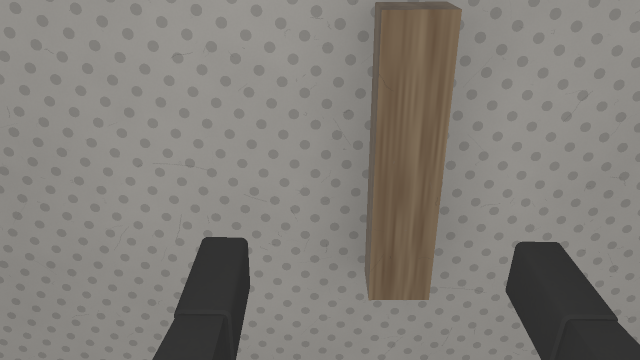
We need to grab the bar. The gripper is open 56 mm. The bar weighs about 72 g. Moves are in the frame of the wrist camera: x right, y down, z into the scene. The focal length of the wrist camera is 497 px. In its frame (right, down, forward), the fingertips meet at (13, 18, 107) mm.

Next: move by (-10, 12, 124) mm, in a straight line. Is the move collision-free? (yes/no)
yes

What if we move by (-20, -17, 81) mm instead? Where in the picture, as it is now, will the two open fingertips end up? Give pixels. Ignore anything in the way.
(227, 181) and (375, 183)

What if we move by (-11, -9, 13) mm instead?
(212, 216) and (443, 219)
